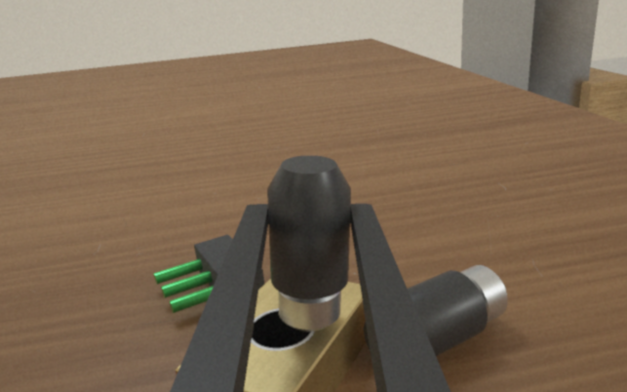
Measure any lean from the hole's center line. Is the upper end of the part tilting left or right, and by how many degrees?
Right, 5 degrees

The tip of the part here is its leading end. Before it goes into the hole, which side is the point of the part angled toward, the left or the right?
It's angled toward the left.

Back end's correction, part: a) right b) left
b

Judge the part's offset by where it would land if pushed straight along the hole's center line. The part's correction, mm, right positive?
-8.7 mm

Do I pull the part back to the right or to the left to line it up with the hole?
left
